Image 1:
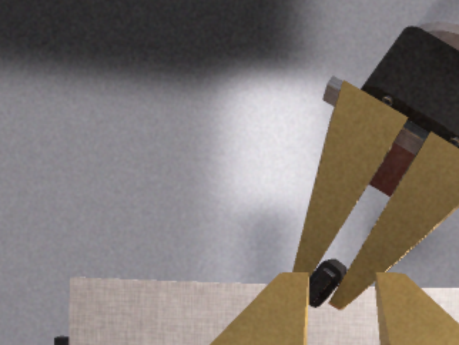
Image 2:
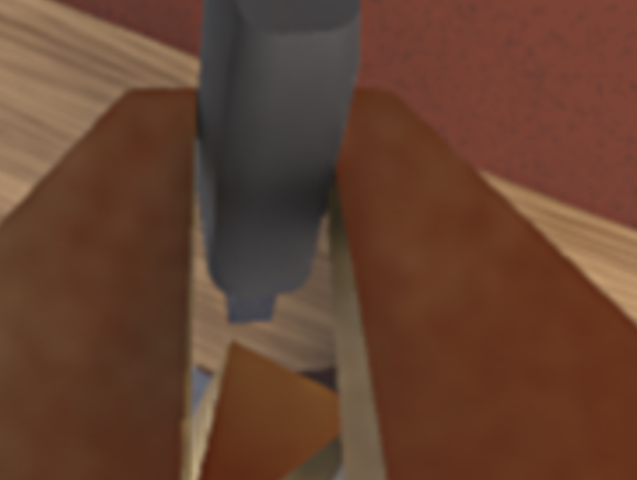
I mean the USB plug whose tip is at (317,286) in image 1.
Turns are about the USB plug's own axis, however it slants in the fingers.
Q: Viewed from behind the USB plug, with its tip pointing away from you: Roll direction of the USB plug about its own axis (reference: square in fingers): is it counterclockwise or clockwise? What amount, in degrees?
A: 7° counterclockwise
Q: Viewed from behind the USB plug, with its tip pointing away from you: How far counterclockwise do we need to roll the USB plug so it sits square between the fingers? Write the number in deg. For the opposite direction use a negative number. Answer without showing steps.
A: -7
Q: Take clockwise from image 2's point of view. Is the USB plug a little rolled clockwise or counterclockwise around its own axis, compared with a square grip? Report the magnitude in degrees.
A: 7° counterclockwise
